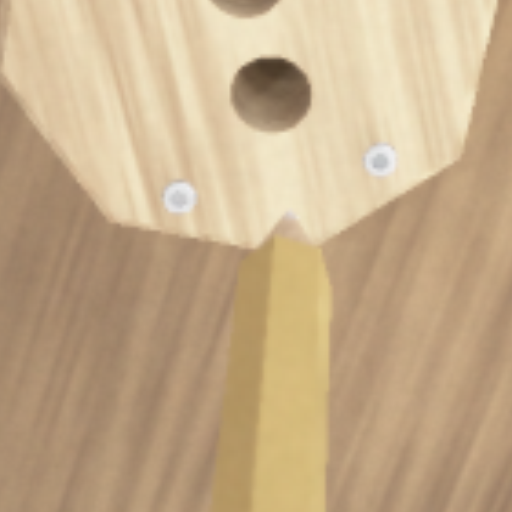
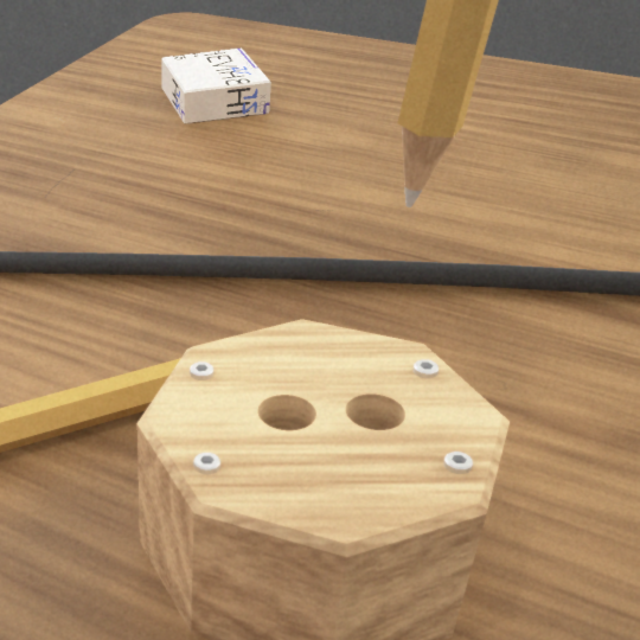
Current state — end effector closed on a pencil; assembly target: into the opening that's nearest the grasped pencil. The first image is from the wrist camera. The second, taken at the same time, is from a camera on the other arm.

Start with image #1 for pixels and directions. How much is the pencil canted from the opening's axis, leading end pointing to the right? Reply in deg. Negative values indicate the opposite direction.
-1
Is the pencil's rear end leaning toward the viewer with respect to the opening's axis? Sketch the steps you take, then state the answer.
If it were straight, the pencil would be seen about 23° from end-on
It's seen about 28° from end-on
Its rear end leans 28 - 23 = 5° away from the viewer, so its leading end points toward the viewer
Answer: no
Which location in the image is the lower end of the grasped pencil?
[289, 214]
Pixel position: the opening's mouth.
[271, 94]
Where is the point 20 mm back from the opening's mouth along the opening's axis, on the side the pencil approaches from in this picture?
[262, 156]
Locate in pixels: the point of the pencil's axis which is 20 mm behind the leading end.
[282, 318]
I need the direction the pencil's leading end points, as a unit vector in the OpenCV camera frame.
[0.00, -0.42, 0.91]
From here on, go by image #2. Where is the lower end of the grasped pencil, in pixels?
[408, 205]
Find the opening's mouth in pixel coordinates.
[375, 411]
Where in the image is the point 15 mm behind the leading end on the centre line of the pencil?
[435, 105]
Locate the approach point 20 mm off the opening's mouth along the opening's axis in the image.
[392, 309]
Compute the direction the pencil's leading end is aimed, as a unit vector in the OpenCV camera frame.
[-0.02, 0.76, 0.65]
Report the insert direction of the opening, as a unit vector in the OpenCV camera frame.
[0.06, 0.77, 0.63]
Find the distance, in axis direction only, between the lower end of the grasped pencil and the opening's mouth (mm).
35.5
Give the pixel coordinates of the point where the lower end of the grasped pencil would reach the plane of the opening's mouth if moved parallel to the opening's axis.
[376, 399]
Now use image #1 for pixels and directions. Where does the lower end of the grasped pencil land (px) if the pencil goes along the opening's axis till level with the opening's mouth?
[300, 95]
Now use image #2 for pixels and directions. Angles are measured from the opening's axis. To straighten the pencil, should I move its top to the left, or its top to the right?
Top to the left
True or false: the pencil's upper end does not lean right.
false
